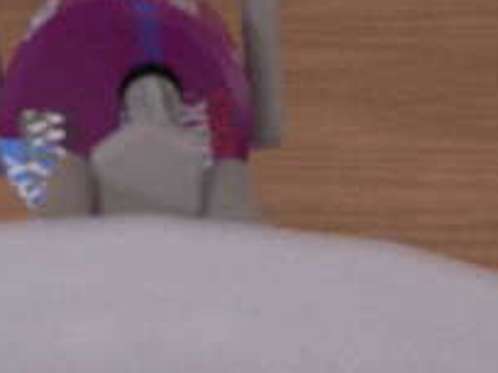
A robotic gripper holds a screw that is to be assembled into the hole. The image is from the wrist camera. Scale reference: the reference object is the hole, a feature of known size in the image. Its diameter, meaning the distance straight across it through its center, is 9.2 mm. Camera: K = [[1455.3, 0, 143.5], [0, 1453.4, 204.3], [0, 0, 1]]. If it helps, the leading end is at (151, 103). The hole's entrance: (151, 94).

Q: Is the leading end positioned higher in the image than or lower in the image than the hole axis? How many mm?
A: lower, 0.3 mm
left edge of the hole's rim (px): (118, 93)
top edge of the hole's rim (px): (151, 62)
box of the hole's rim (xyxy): [118, 62, 183, 125]
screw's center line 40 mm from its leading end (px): (149, 185)
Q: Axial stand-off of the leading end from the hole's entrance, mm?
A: Unclear when looking along the axis: about 0 to 14 mm. A look from the side would help.
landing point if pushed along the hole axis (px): (152, 96)
